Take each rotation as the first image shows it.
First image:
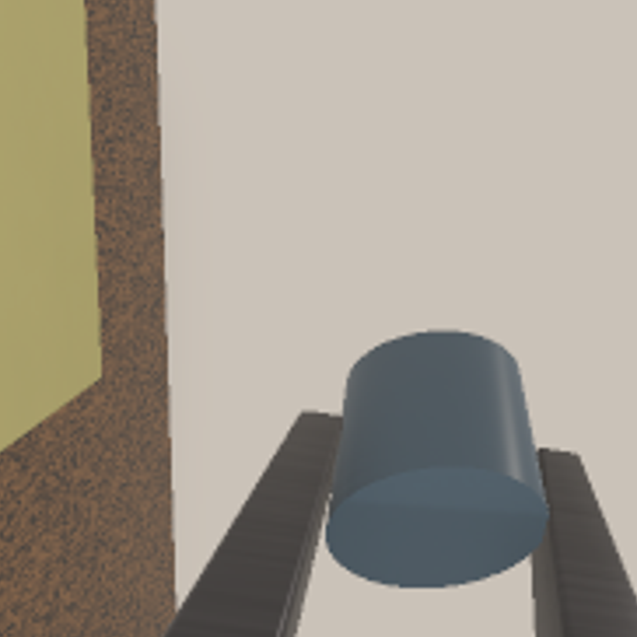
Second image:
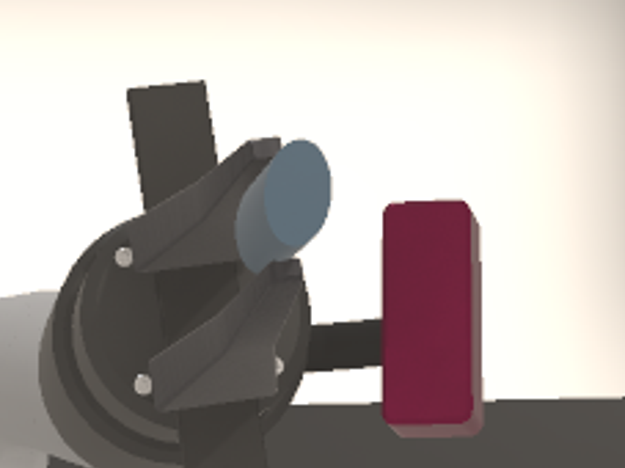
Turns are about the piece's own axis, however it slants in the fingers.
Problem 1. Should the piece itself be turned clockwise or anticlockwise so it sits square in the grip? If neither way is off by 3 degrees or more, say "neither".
clockwise
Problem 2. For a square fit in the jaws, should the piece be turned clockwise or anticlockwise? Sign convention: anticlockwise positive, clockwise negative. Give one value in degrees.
-15
